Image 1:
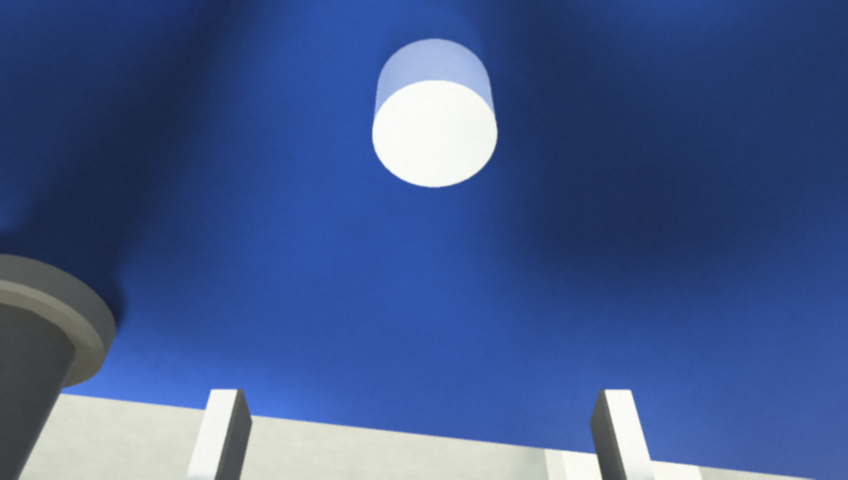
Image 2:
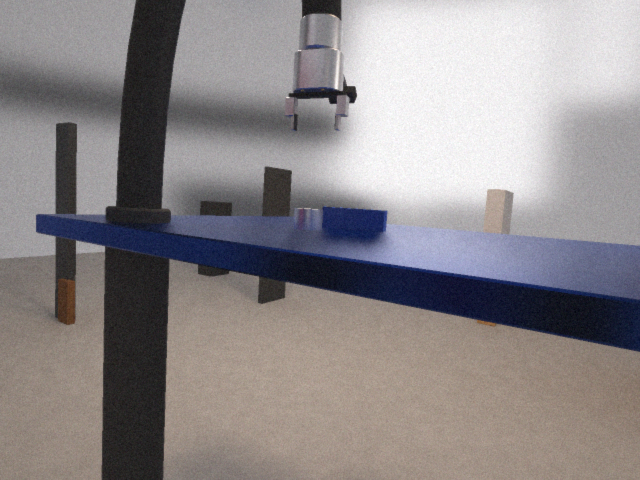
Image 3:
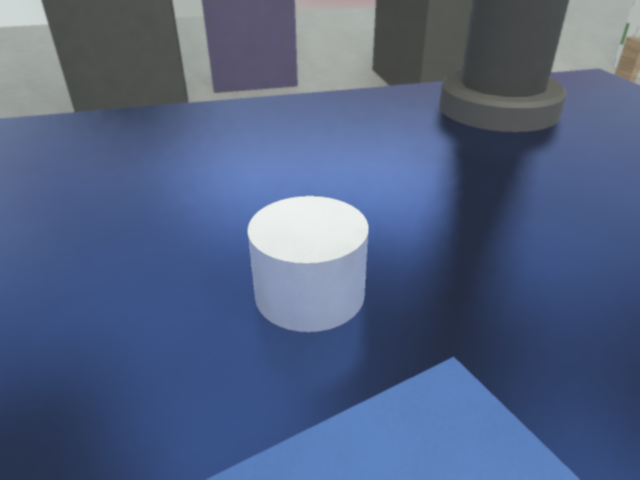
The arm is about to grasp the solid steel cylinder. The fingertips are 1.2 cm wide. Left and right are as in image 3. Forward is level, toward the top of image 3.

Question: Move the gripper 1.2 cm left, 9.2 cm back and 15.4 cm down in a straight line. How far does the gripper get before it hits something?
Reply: About 14.5 cm
